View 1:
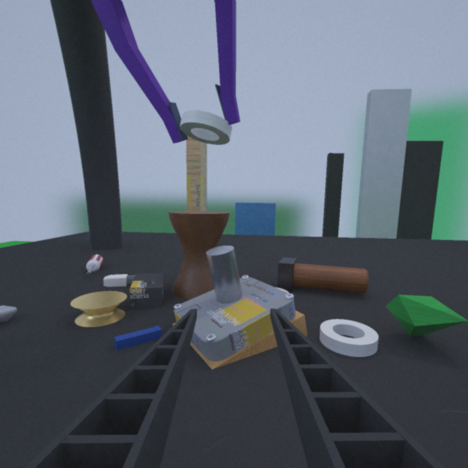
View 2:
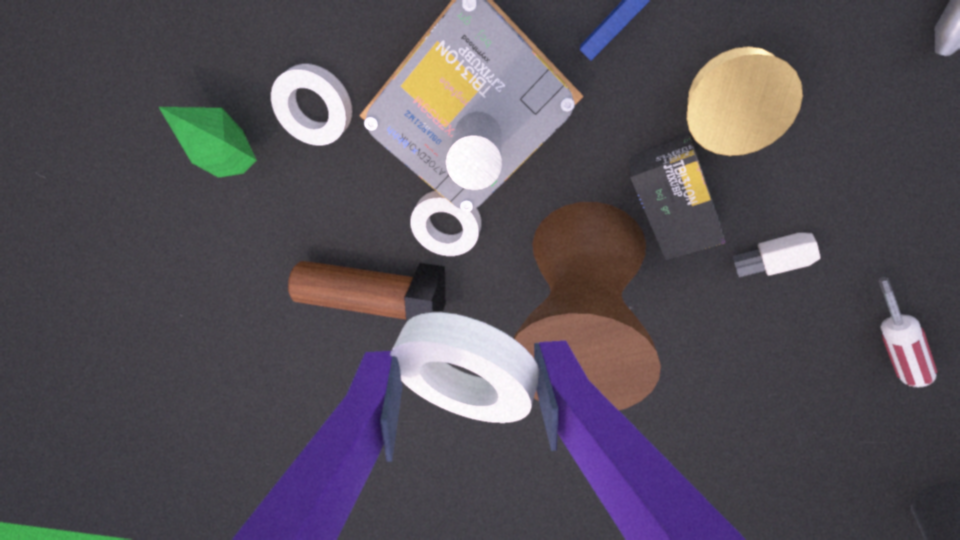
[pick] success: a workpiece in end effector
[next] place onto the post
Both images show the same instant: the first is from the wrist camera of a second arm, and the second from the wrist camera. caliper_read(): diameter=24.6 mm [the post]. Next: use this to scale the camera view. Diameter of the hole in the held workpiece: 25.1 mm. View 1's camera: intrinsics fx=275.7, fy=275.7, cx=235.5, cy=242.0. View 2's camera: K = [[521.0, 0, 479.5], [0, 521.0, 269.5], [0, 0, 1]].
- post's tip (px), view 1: [219, 250]
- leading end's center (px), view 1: [205, 134]
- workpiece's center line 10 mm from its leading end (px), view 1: [207, 123]
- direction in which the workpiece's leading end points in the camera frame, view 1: [-0.21, 0.98, 0.00]
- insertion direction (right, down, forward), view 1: [0.18, 0.95, 0.27]
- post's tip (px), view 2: [474, 163]
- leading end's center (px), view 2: [470, 356]
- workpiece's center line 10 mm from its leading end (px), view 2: [458, 384]
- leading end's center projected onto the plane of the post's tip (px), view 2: [480, 223]
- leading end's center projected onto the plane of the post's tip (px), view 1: [226, 240]

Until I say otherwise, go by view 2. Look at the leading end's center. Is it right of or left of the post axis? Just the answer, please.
right

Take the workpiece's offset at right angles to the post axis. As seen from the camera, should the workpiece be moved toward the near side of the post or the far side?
near

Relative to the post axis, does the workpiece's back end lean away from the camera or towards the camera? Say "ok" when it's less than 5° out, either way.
away

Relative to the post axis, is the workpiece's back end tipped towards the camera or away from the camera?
away

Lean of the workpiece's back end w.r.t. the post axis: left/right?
left

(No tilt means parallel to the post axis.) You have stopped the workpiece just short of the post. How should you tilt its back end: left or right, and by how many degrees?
Right, 15°

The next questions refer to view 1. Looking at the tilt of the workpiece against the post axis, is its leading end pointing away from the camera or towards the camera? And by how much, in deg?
15° towards

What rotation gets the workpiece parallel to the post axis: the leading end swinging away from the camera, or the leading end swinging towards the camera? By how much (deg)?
15° away
